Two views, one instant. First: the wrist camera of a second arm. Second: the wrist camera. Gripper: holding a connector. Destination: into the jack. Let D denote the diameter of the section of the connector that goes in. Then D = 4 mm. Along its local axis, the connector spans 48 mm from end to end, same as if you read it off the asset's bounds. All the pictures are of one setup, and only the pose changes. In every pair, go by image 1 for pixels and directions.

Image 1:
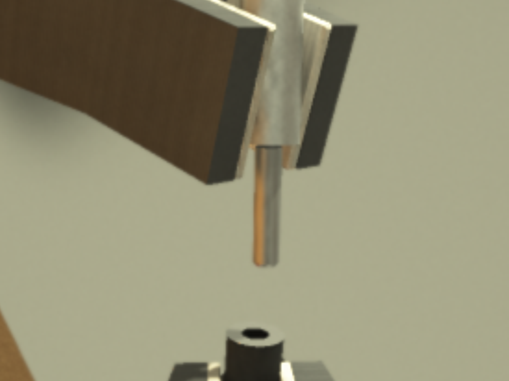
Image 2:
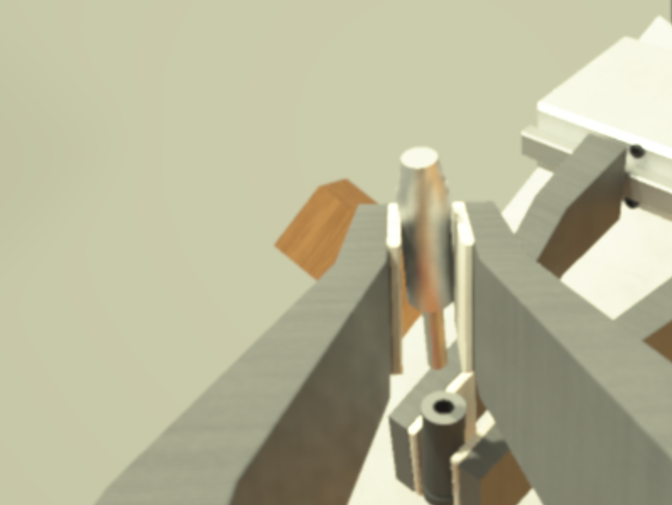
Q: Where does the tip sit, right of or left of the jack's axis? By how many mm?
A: Right, 0.8 mm
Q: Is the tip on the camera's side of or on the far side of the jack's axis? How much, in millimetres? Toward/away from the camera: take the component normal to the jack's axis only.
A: Far side, 0.9 mm
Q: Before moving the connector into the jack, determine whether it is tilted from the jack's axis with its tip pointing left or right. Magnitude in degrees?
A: Right, 3.1°

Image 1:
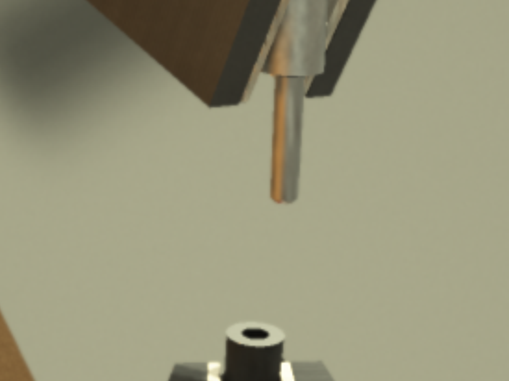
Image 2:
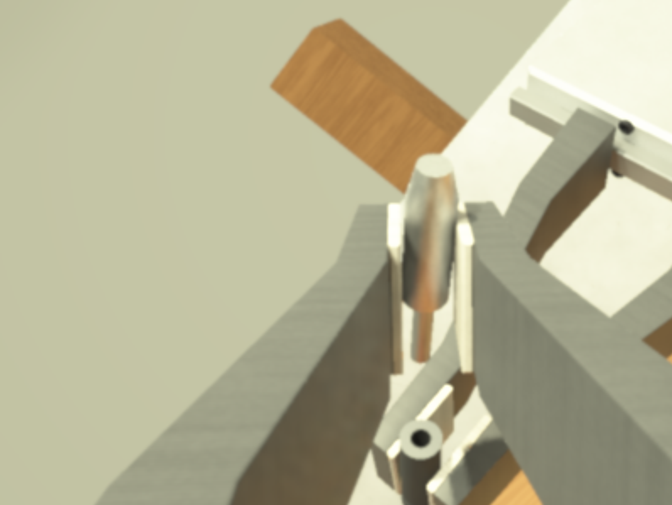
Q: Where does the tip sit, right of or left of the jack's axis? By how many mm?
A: Right, 2.6 mm
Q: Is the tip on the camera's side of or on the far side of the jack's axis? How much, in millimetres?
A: Camera's side, 2.5 mm
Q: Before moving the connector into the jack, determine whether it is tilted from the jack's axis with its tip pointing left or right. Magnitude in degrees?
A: Right, 2.0°

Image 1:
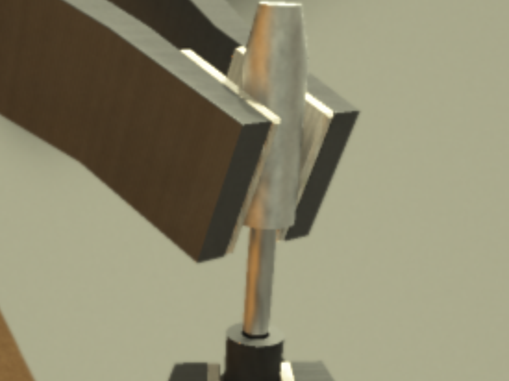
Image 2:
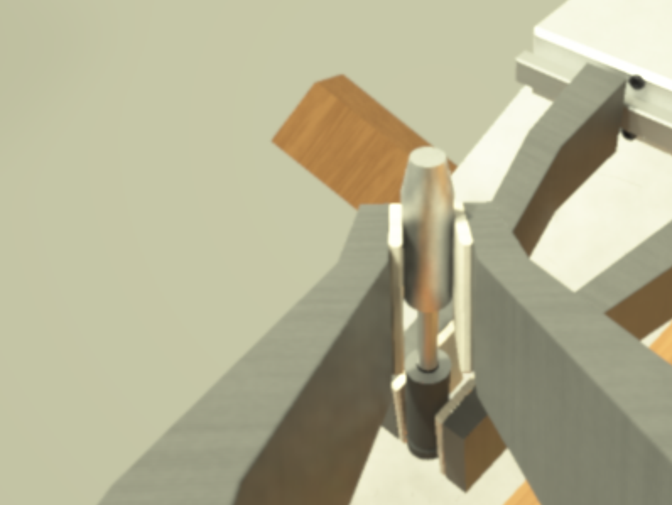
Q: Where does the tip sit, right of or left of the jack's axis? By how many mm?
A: 0.0 mm
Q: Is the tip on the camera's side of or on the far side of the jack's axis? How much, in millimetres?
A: 0.0 mm
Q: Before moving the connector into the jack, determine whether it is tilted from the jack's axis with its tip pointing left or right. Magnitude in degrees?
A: 0.0°
